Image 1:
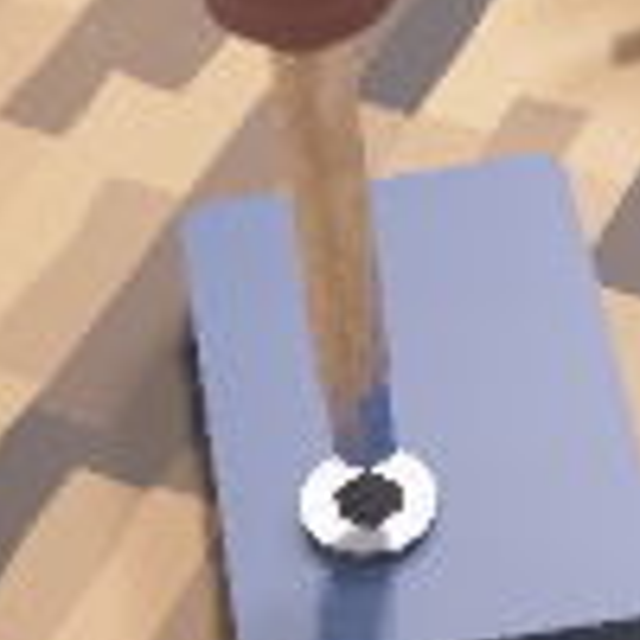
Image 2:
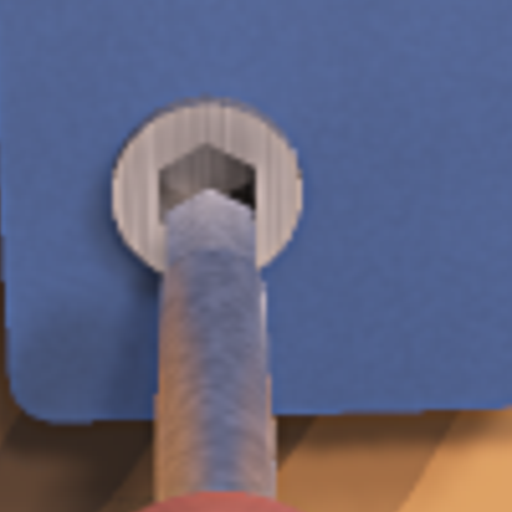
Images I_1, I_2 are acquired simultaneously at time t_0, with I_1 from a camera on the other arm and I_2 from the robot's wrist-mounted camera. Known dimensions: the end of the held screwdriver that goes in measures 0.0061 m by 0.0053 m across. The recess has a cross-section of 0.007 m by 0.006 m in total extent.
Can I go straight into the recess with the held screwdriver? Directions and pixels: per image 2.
Yes. It's lined up and straight, so slide it straight in.
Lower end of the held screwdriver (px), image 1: (364, 448)
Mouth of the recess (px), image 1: (368, 499)
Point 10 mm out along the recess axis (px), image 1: (359, 423)
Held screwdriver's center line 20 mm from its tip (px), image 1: (341, 282)
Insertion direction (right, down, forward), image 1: [0.06, 0.60, 0.80]
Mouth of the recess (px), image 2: (207, 195)
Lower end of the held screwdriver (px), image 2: (210, 232)
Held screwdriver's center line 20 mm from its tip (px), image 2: (213, 366)
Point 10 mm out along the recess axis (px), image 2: (208, 254)
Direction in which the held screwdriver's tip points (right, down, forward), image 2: [-0.02, -0.36, 0.93]
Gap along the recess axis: 6.6 mm
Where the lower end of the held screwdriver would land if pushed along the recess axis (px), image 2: (209, 194)
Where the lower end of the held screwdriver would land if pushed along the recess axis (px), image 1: (370, 498)
